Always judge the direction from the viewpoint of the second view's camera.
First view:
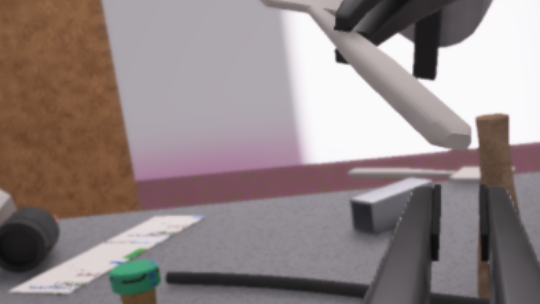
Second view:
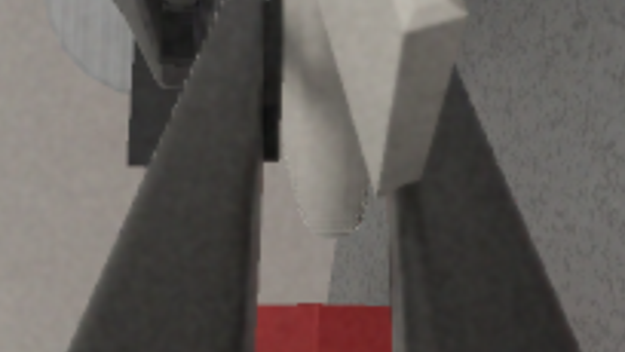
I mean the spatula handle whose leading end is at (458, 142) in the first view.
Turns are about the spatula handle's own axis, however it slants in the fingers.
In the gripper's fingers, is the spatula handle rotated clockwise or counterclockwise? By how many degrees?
16° counterclockwise
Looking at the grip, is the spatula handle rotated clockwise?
No
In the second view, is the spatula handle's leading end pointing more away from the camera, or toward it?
Away
